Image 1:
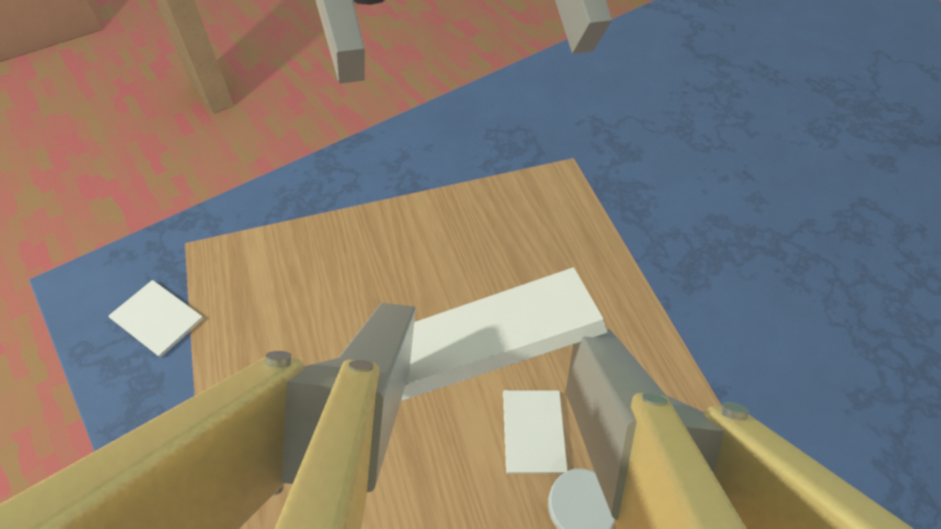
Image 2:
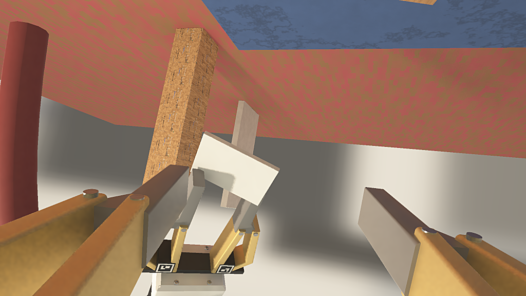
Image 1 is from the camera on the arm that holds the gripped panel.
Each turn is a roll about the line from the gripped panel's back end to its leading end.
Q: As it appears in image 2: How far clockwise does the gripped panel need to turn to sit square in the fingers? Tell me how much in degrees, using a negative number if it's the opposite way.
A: -27
